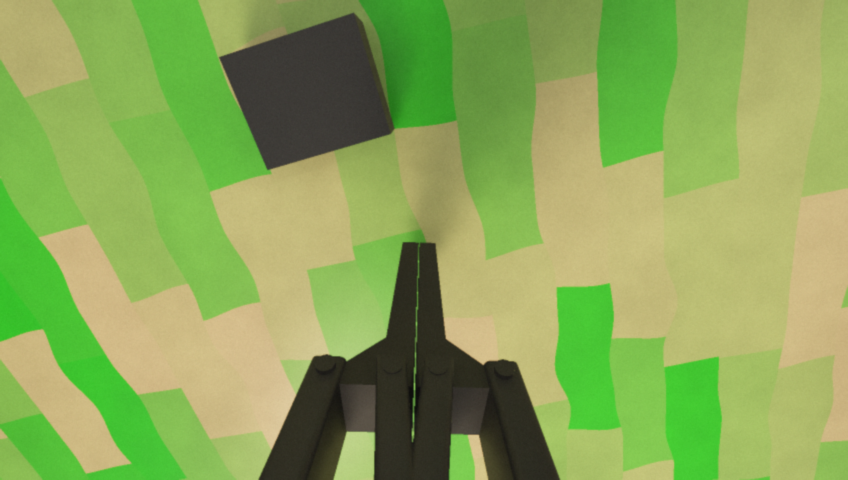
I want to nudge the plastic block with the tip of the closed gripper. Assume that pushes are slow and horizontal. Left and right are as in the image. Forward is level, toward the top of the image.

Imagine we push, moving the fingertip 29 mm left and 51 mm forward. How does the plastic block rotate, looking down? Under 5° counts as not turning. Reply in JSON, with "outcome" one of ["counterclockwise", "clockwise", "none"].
{"outcome": "none"}

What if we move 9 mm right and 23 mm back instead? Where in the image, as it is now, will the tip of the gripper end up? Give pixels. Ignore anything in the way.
[442, 320]

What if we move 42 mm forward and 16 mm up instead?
[416, 151]
